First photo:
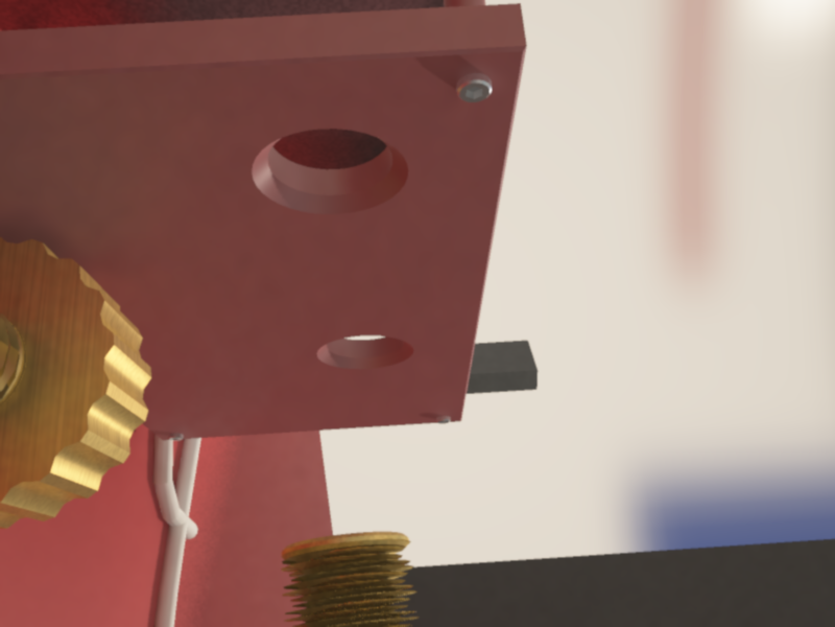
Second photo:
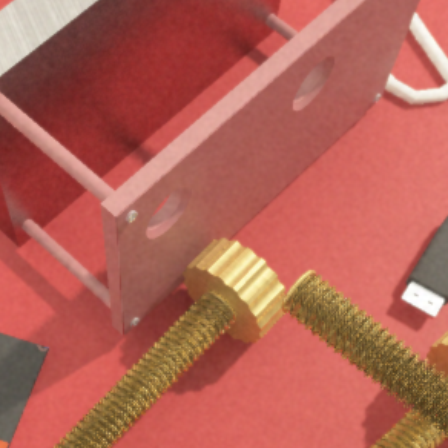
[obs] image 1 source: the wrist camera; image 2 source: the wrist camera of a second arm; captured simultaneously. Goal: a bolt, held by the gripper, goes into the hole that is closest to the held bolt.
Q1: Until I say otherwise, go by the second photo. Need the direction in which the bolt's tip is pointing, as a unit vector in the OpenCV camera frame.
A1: [-0.71, -0.64, 0.29]

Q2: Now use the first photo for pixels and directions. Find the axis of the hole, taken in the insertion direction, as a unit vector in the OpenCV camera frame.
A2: [-0.06, -0.92, 0.38]

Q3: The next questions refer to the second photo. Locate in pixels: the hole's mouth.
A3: [169, 212]

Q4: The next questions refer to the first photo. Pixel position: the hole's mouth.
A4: [331, 175]

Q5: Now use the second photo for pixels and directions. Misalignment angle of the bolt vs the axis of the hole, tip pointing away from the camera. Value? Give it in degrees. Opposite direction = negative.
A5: 3

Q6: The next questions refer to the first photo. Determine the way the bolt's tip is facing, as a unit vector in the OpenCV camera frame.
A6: [-0.12, -0.92, 0.38]

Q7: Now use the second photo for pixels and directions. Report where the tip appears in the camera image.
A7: [296, 289]

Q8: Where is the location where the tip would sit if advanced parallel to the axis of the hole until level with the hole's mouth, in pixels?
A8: [186, 197]

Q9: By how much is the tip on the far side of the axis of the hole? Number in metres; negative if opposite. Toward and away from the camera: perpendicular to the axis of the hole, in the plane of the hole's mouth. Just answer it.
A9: 0.004

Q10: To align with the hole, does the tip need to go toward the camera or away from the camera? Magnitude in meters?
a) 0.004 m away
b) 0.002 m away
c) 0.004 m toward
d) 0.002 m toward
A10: c

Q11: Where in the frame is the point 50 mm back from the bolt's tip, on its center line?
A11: [428, 394]

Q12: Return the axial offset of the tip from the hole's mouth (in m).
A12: 0.047 m

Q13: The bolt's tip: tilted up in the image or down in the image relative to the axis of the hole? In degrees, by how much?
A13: Down, 1°

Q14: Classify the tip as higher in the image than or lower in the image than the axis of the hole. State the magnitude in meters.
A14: Higher, 0.007 m

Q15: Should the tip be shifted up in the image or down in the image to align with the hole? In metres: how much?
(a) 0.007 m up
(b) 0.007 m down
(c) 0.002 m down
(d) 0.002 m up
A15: b

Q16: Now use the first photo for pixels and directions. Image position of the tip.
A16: [345, 542]

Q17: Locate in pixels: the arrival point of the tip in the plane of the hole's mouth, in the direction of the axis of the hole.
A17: [336, 205]

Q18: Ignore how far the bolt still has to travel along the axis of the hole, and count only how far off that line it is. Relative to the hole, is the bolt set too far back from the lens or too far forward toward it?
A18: Too far back from the lens, 8 mm.
